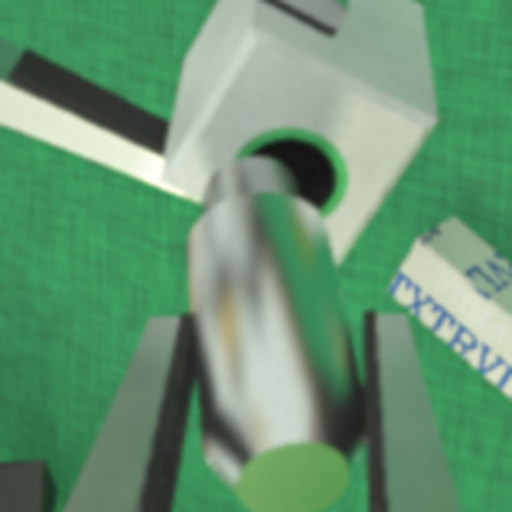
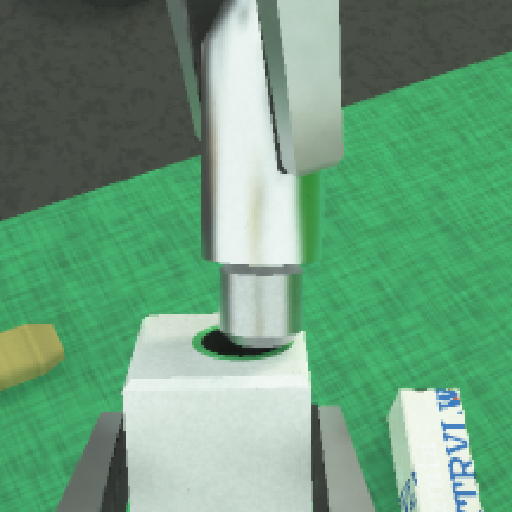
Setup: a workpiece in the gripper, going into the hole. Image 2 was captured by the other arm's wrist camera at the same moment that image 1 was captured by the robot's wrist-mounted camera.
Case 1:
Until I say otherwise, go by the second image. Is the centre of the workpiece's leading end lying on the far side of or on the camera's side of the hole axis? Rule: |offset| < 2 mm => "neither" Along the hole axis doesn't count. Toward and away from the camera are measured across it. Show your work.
The second image: tip at [261, 341], hole at [243, 340]
The first image: tip at [249, 186], hole at [289, 178]
Let g be the gap along the axis, d the offset away from the second image's camera, and s the offset to the right in the second image
s ≈ 3.0 mm
In the second image it looks -0.2 mm out along the axis: 0.93 g + 0.38 d = -0.2
In the first image it looks -5.8 mm across the axis (right is positive): 0.9 d - 0.43 s = -5.8
Solving: g = 1.8 mm, d = -5.0 mm
So: camera's side
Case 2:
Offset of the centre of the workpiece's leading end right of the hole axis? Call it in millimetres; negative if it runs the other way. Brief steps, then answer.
Tip at [261, 341], hole at [243, 340]
Gap along the axis ≈ 1.8 mm
Pushed straight in, it lands at [261, 351]
Its miss has a component of 17.9 px right
Scale that way ≈ 5.95 px/mm
Offset = 17.9 / 5.95 = 3.0 mm
So: 3.0
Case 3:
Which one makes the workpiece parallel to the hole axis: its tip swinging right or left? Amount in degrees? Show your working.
Tip at [261, 341]
30 mm back along its center line: [262, 158]
If it were straight, that would be at [257, 162]
The difference has a component of 6.1 px right
At about 6.28 px/mm, that's 6.1 / 6.28 = 1.0 mm
Its rear end leans asin(1.0 / 30) = 2° that way, so its tip points left
So: 2° right
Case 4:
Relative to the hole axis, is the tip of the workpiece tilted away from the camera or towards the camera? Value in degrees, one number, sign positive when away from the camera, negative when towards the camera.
-10
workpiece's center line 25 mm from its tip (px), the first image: [266, 303]
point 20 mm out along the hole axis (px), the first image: [285, 256]
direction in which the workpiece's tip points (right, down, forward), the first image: [-0.17, -0.55, 0.82]
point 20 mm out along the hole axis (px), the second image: [239, 227]
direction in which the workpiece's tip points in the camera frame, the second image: [-0.01, 0.99, 0.13]
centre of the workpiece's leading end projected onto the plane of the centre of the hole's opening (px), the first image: [249, 180]
